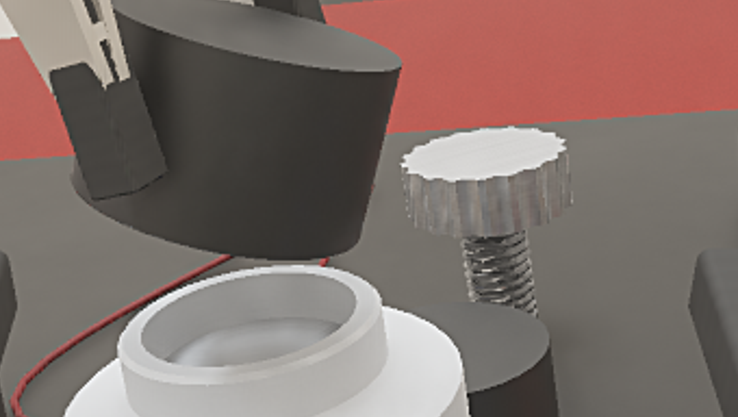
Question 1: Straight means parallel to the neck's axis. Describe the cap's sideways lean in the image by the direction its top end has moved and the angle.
Right, 22°

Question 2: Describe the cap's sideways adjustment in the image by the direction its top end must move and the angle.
Left, 22°

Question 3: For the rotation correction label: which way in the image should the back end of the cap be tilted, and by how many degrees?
Left, 22°

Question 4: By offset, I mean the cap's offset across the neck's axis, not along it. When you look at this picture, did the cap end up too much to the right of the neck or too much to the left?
left

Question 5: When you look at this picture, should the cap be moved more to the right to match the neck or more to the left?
right
